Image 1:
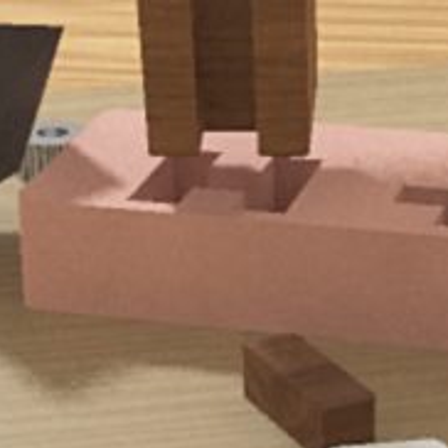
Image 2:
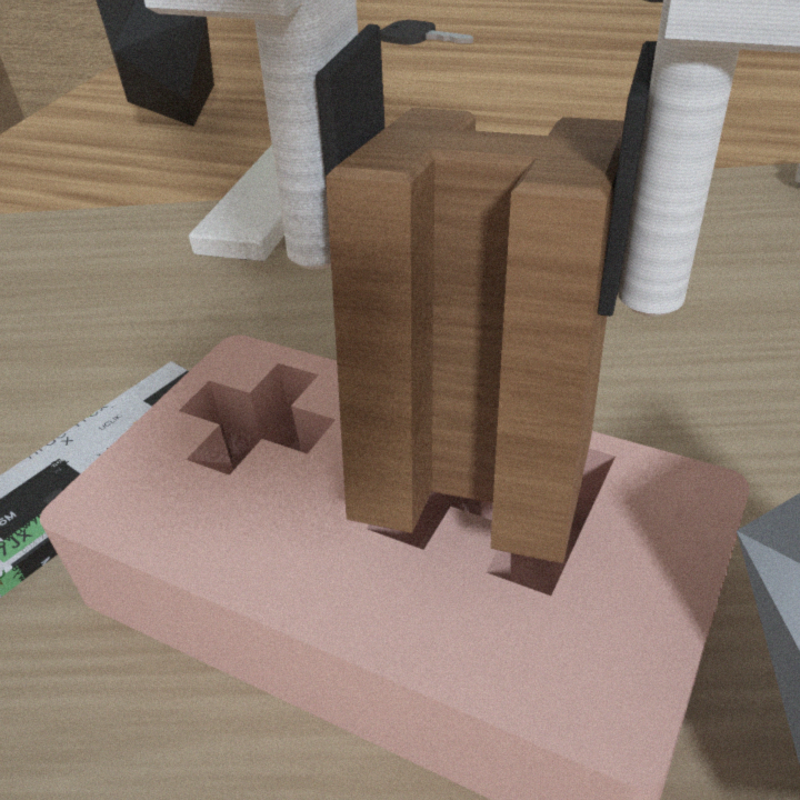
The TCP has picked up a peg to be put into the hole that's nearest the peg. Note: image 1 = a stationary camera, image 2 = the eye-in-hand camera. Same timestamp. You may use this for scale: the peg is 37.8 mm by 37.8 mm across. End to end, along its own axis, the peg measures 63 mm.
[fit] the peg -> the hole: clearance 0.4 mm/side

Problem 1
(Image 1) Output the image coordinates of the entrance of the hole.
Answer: (226, 179)

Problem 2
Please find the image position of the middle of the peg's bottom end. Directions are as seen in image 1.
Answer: (235, 120)

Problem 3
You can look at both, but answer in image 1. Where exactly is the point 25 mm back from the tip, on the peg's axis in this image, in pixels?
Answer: (230, 23)

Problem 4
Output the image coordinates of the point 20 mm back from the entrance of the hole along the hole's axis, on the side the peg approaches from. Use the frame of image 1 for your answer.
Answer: (226, 98)

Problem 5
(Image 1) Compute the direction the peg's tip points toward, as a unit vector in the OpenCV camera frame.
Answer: [0.06, 0.76, 0.65]

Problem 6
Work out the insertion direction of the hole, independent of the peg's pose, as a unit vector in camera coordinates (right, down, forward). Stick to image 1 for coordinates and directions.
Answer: [0.02, 0.86, 0.50]

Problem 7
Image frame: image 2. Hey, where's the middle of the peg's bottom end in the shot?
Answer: (476, 480)

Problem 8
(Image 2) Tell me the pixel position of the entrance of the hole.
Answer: (494, 491)

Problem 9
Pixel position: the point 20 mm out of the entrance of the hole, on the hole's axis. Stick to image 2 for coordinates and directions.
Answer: (493, 419)

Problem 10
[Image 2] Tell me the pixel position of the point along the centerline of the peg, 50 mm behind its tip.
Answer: (487, 224)

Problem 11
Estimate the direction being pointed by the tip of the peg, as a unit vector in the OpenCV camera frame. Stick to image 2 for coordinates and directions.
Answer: [0.01, 0.85, 0.53]

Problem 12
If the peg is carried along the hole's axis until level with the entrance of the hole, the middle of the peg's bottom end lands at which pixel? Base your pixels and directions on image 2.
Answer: (478, 522)

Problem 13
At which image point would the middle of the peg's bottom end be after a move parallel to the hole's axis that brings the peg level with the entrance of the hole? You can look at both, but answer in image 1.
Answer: (235, 167)

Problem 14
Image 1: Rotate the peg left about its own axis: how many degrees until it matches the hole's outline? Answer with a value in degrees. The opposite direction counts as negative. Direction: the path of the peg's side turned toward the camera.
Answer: 11

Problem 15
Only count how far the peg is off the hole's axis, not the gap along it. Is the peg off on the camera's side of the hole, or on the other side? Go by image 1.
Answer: the other side

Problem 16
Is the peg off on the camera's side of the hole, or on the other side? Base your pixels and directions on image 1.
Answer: the other side

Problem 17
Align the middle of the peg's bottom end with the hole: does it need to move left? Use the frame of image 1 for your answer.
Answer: Yes

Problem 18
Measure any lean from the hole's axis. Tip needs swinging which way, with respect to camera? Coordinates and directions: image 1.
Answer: Toward the camera.

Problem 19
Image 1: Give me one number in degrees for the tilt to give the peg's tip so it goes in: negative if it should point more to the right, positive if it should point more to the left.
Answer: +2°

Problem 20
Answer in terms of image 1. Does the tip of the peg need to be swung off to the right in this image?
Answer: No.
